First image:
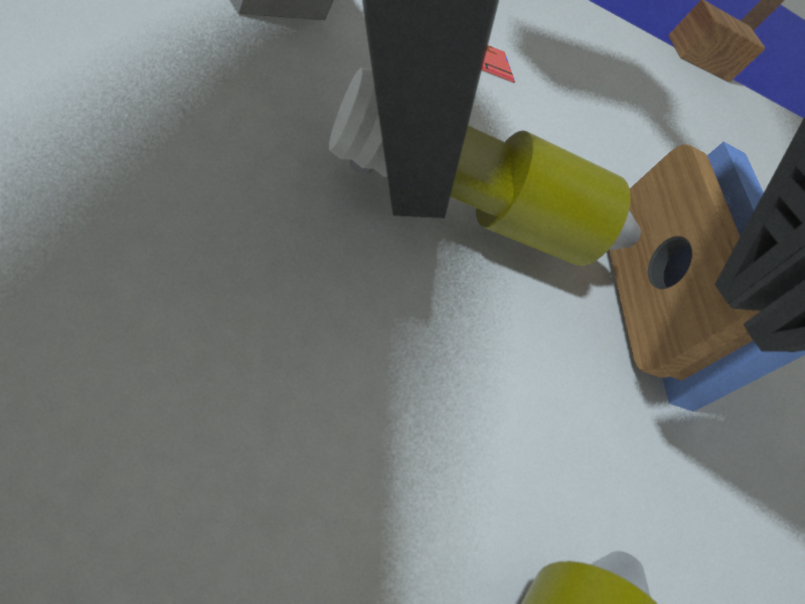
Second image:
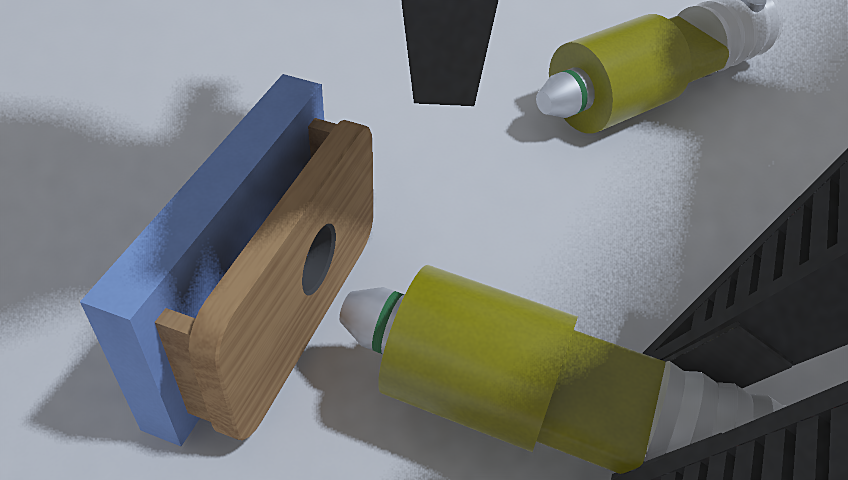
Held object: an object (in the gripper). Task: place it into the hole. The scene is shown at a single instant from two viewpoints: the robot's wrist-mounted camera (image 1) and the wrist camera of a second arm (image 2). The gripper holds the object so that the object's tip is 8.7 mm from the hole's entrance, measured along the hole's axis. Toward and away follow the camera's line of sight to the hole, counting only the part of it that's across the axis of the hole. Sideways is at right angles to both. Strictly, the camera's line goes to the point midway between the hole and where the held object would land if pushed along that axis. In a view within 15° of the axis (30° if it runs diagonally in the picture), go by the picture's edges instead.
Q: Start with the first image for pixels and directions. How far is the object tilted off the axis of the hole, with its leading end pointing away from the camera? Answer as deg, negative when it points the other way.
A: -1.6
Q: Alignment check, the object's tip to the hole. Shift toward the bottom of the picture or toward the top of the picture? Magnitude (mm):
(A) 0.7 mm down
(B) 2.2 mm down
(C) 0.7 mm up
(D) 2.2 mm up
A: B
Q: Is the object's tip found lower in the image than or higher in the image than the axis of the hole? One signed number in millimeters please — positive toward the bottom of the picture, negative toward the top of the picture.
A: -2.2
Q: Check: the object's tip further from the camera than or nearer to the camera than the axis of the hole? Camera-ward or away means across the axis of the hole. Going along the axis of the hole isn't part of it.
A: further
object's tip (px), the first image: (632, 236)
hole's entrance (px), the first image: (669, 262)
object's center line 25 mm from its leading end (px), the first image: (552, 201)
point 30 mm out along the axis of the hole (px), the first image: (575, 221)
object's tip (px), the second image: (346, 306)
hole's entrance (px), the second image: (319, 259)
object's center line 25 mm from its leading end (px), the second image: (475, 354)
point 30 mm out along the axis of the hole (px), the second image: (470, 308)
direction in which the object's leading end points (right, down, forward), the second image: [-0.93, -0.31, 0.22]
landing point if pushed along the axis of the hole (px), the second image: (303, 292)
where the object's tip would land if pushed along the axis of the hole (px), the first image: (657, 247)
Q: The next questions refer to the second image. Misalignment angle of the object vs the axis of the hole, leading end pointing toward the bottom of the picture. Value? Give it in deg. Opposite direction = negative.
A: -1.6
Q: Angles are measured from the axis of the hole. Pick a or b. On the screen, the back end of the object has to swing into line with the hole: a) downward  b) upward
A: b
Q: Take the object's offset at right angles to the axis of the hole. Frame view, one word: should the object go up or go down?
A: up
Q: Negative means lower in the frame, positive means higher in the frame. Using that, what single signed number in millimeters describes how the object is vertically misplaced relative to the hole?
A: -6.8 mm
